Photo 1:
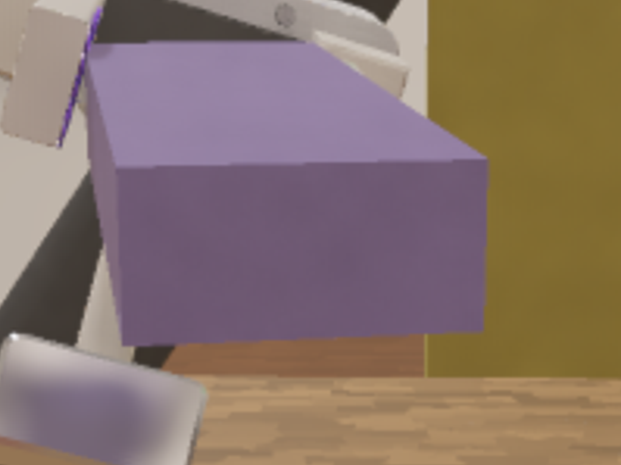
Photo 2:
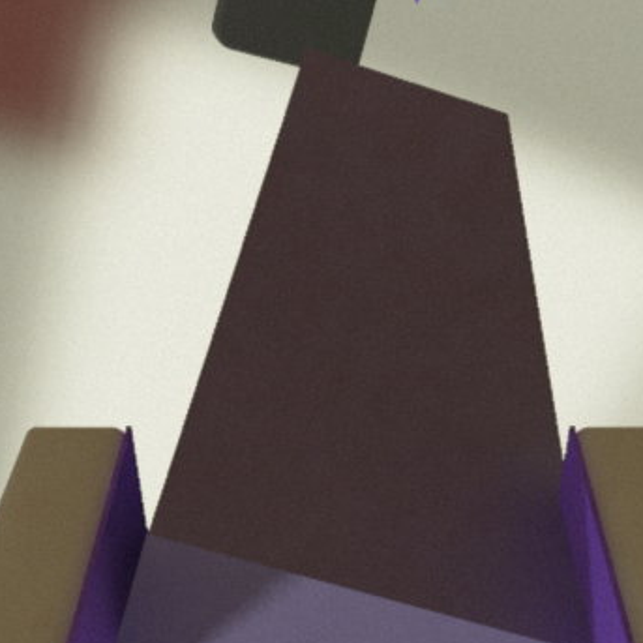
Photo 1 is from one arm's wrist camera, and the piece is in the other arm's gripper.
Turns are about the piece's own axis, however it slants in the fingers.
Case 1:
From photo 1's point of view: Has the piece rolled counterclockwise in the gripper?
yes
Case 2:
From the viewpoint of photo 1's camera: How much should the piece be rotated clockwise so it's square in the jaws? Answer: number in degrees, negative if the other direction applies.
17
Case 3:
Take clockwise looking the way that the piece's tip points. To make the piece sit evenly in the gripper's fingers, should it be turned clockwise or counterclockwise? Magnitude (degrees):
counterclockwise, 17 degrees
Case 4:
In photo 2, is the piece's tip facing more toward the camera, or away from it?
away
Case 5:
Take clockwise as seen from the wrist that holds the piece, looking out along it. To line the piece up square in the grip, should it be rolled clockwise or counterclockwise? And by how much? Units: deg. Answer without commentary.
counterclockwise, 17 degrees
